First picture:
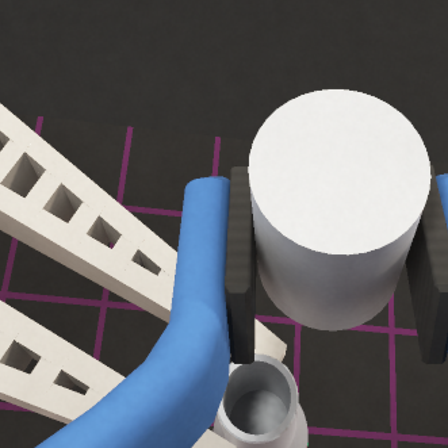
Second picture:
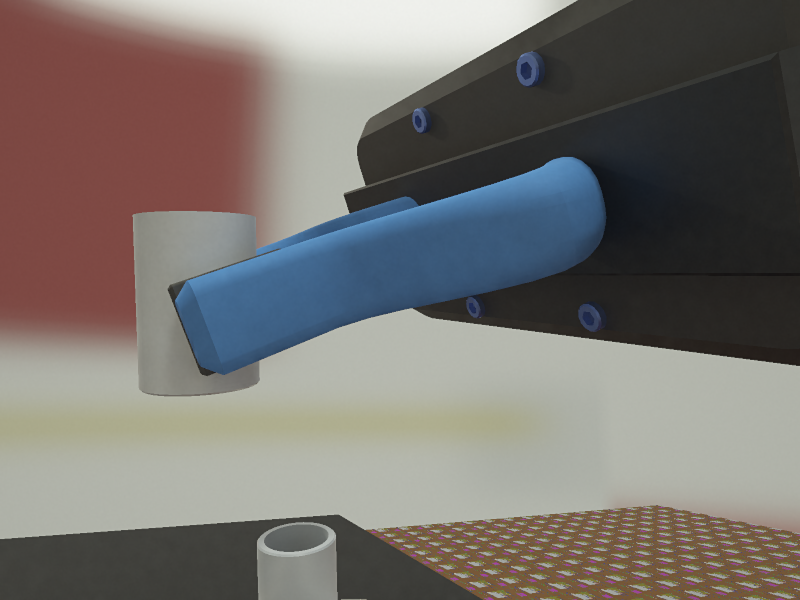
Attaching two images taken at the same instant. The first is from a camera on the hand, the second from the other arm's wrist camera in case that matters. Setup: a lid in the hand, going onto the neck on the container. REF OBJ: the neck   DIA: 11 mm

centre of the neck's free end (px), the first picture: [256, 396]
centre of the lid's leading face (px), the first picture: [328, 258]
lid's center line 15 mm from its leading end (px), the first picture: [334, 206]
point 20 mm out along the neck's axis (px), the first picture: [252, 359]
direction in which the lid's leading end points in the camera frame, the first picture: [0.04, 0.57, 0.82]
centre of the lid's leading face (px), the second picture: [201, 385]
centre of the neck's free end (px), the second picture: [296, 537]
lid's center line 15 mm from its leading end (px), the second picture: [198, 281]
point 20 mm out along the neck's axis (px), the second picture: [292, 396]
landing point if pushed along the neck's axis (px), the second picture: [206, 531]
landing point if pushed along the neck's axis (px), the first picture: [320, 312]
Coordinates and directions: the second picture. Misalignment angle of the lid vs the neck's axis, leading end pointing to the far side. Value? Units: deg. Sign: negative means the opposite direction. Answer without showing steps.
+1
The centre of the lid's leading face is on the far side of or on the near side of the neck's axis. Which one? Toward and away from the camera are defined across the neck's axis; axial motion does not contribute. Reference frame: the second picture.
far side
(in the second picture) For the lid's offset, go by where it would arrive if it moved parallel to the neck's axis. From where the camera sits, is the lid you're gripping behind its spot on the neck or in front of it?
Behind
